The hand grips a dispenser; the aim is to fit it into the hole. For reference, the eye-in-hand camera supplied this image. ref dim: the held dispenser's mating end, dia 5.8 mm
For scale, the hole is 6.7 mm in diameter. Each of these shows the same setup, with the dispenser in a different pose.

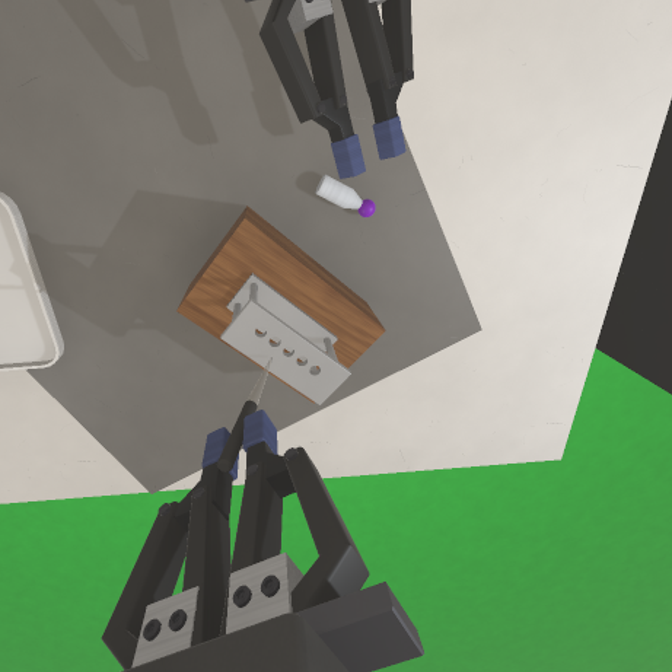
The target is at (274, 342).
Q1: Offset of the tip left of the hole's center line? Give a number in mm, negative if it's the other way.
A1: 2

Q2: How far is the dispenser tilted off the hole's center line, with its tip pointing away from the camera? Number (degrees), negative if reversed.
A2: 1

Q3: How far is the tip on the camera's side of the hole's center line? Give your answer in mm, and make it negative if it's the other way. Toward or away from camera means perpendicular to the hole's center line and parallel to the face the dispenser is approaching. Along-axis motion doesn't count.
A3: -9

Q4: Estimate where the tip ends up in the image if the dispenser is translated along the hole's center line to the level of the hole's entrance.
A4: (271, 356)

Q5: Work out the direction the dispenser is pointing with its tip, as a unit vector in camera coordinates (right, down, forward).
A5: [0.19, -0.43, 0.88]

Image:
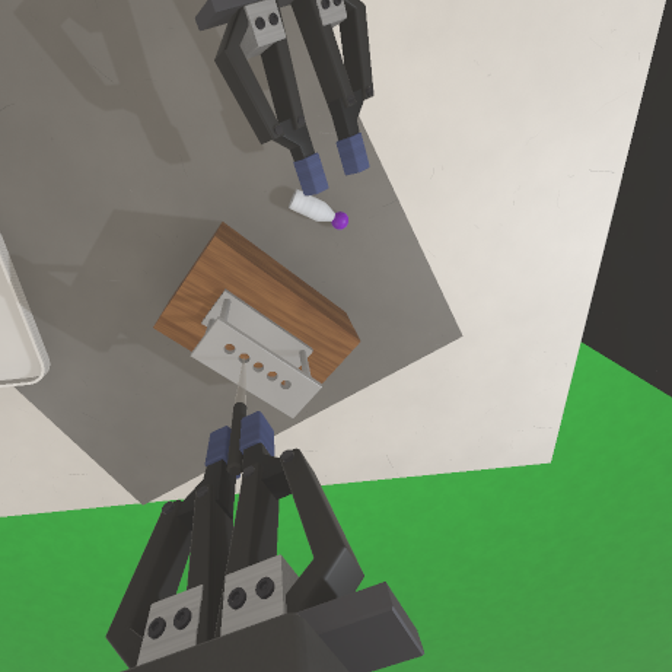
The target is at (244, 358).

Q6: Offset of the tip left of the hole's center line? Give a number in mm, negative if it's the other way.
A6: 0

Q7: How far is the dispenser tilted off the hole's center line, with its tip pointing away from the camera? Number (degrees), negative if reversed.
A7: 0

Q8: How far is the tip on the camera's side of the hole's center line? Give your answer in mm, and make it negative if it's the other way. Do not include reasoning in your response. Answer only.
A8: 0

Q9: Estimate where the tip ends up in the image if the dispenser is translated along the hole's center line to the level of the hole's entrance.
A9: (244, 358)

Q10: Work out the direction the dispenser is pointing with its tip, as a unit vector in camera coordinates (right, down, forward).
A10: [-0.03, -0.44, 0.90]

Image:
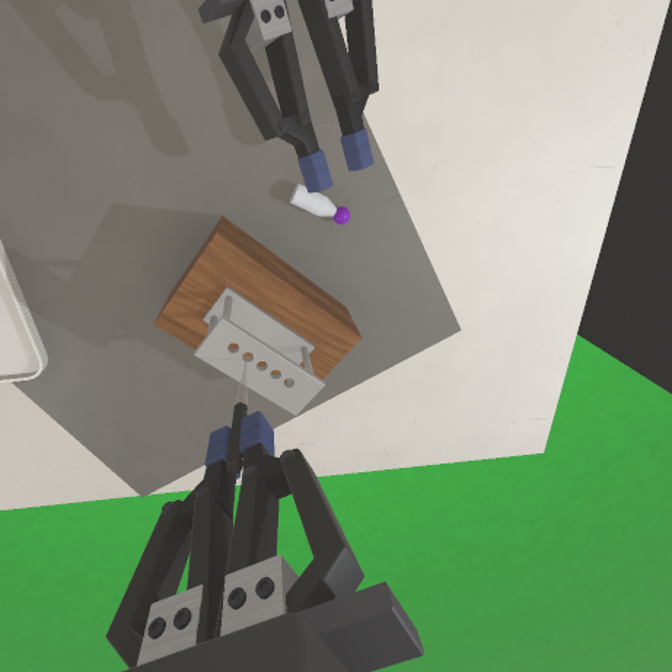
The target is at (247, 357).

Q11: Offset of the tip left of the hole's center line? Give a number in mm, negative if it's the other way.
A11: 1

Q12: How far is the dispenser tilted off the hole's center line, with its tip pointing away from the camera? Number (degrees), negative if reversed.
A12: 3

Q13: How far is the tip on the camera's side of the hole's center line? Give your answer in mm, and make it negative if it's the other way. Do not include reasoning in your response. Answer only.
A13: -2

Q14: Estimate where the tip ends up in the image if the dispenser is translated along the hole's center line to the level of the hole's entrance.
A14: (246, 360)

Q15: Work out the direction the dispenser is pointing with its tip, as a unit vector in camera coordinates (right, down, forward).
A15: [-0.01, -0.42, 0.91]
